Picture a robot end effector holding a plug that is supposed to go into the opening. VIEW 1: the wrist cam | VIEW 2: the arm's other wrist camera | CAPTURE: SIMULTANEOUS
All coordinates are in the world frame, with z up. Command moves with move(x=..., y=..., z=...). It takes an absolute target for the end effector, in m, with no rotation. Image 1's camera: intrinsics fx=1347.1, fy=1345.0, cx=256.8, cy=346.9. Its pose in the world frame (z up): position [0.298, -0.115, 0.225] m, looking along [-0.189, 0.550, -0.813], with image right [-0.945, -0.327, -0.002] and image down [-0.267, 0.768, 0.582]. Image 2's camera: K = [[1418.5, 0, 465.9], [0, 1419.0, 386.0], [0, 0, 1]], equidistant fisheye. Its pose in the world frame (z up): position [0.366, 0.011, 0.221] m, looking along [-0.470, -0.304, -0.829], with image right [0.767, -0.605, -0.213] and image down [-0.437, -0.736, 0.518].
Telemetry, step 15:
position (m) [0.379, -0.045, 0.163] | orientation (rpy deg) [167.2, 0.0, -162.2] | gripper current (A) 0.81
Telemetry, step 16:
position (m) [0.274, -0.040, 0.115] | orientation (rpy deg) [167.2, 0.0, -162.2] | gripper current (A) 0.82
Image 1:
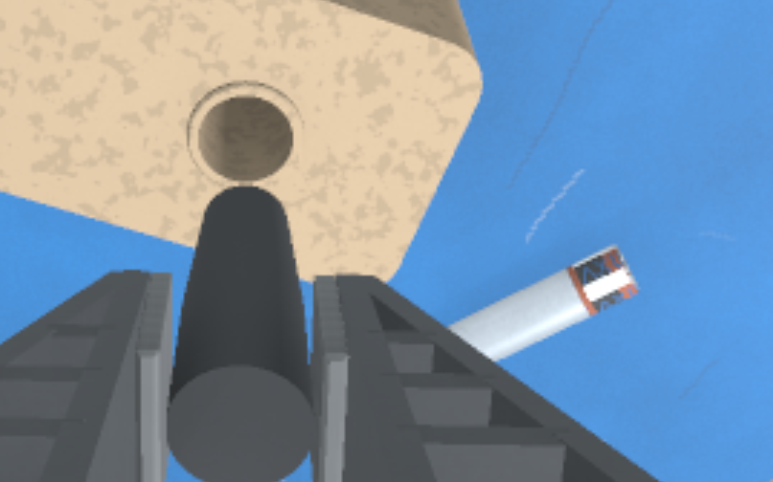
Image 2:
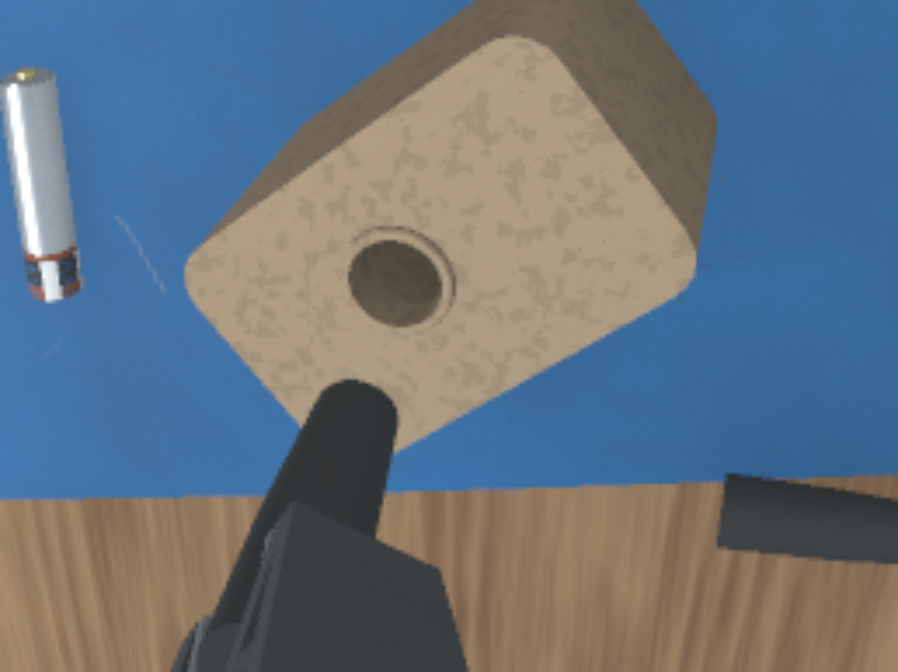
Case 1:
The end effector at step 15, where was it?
[0.379, -0.045, 0.163]
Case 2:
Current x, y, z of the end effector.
[0.274, -0.040, 0.115]
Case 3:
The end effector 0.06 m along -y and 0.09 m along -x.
move(x=0.184, y=-0.100, z=0.115)
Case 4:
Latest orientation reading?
[167.2, 0.0, -162.2]
